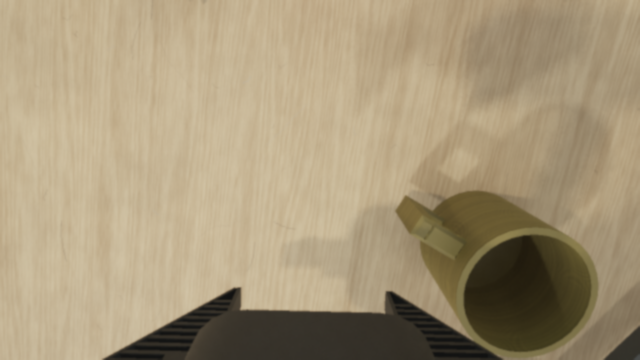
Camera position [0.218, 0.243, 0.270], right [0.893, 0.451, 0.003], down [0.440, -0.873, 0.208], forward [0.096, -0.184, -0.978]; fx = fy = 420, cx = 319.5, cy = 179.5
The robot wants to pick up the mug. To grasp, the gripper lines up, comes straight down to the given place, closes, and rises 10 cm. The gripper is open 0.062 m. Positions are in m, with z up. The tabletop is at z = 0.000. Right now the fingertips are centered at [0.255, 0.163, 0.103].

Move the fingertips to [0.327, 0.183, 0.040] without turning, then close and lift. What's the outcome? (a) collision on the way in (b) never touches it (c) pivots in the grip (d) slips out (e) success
e
